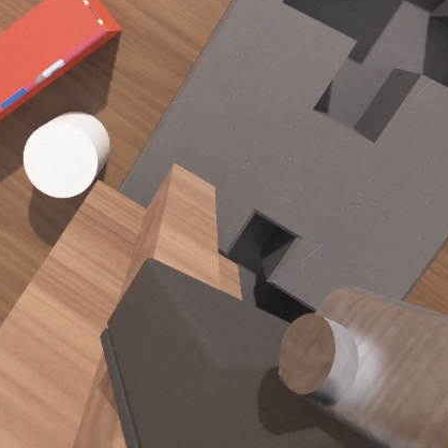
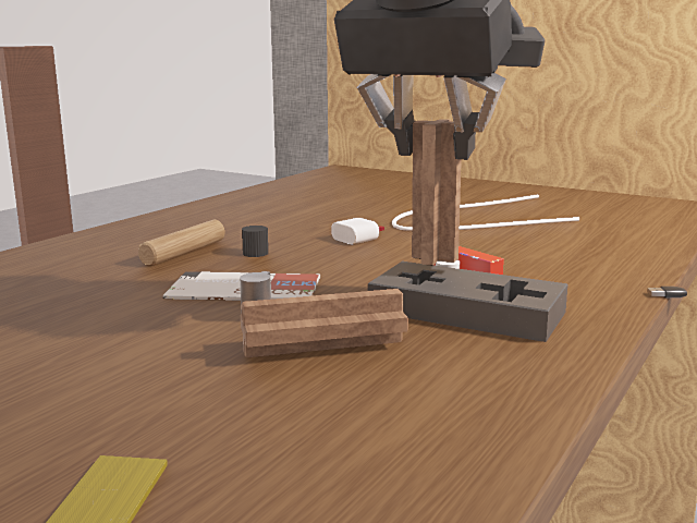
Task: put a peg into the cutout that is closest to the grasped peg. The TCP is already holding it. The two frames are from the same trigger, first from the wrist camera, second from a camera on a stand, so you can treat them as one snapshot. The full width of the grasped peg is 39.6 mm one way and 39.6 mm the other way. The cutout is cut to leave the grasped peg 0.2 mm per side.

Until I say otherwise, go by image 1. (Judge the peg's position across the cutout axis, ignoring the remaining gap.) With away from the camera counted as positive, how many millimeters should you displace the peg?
14 mm

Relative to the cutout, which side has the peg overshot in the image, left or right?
Left

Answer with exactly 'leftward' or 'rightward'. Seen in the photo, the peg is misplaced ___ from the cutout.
leftward

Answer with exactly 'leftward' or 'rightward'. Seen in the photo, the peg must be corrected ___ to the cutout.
rightward
